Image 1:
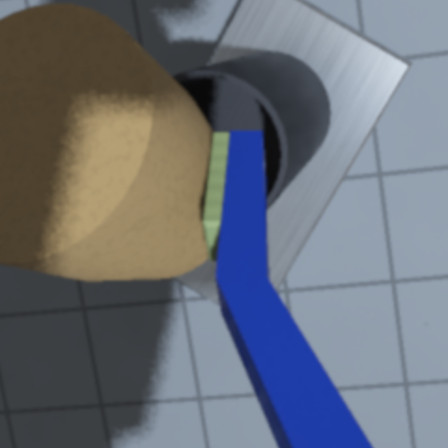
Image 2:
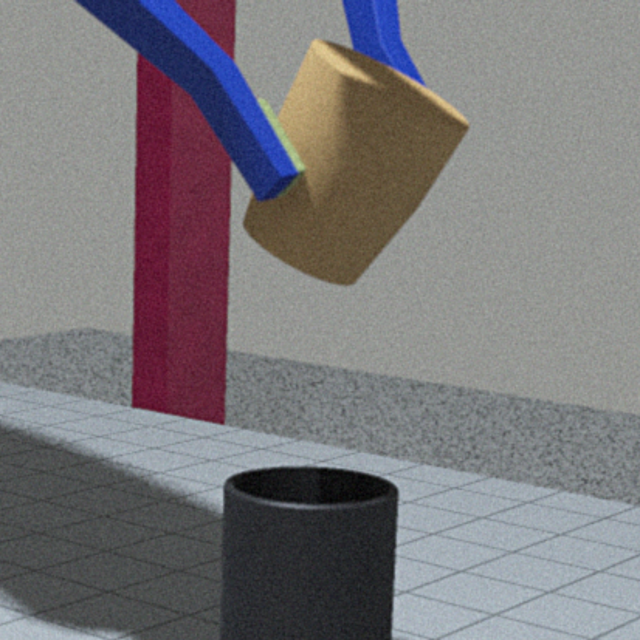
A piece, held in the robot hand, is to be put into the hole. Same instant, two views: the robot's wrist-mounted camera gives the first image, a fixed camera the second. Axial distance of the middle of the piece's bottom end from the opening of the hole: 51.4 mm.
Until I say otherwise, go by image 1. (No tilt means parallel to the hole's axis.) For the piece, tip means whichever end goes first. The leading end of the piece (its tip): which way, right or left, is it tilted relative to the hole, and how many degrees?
Right, 10°

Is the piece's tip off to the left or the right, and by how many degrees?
The right, 10°
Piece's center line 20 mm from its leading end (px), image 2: (345, 167)

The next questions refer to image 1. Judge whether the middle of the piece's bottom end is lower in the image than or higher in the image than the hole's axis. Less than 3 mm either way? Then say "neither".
neither

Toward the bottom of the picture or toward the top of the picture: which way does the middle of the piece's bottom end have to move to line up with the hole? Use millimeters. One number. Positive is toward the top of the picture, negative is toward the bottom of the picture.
-0.4
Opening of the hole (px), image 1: (207, 152)
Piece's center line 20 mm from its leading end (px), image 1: (104, 168)
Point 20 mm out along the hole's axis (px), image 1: (182, 168)
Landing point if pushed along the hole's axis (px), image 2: (291, 489)
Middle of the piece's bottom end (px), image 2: (299, 250)
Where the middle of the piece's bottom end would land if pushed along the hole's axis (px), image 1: (234, 151)
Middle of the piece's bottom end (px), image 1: (165, 200)
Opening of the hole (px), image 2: (311, 485)

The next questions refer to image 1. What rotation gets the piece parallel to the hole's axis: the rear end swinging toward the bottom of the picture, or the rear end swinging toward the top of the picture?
Down

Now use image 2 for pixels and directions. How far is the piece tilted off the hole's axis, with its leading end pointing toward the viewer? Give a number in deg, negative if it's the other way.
-12

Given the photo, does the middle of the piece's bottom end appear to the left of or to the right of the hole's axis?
Left
